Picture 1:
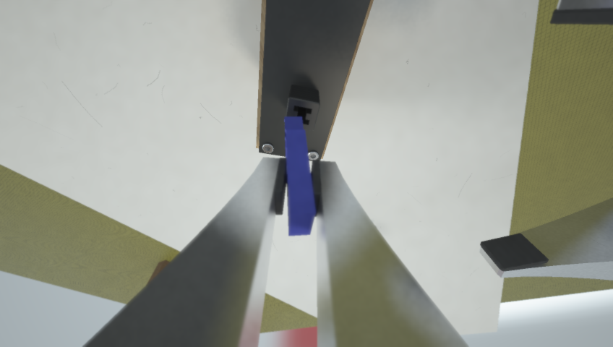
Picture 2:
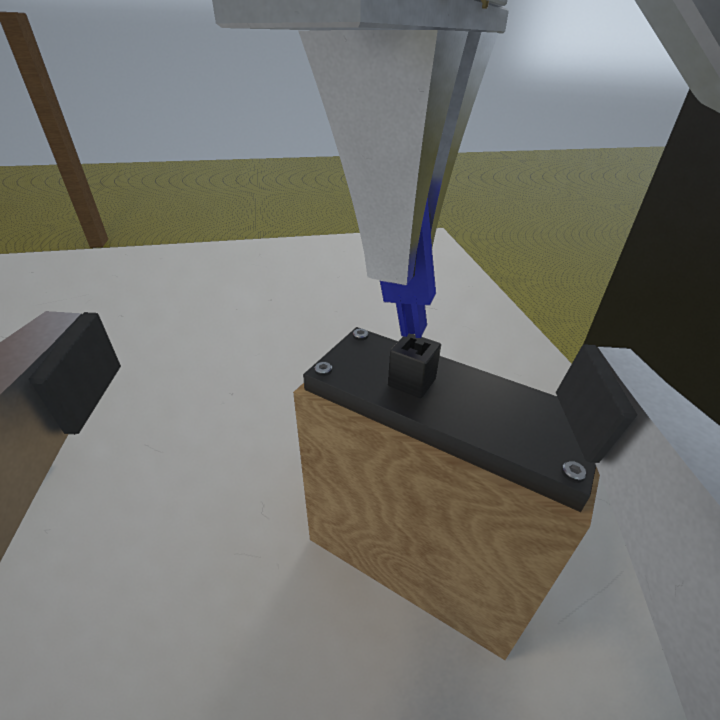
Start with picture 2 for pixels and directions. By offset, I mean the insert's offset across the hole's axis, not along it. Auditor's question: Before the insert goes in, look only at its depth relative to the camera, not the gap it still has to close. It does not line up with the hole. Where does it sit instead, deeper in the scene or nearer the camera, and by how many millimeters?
Deeper in the scene, 4 mm

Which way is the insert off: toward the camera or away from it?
Away from the camera, 4 mm.

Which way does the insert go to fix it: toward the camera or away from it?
Toward the camera, 4 mm.

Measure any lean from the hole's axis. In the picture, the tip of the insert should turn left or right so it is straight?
left

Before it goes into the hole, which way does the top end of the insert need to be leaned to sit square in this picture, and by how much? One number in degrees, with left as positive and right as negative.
-11.4°

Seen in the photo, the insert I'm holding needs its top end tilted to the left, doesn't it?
No

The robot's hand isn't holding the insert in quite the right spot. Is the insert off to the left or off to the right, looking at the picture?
It's off to the left.

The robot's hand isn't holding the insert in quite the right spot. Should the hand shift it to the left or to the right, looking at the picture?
It should shift it to the right.

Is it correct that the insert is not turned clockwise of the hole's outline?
Yes

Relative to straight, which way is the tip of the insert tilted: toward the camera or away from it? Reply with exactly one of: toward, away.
away

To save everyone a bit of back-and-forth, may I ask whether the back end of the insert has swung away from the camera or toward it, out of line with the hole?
Toward

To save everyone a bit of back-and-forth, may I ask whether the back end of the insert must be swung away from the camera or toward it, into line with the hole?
Away
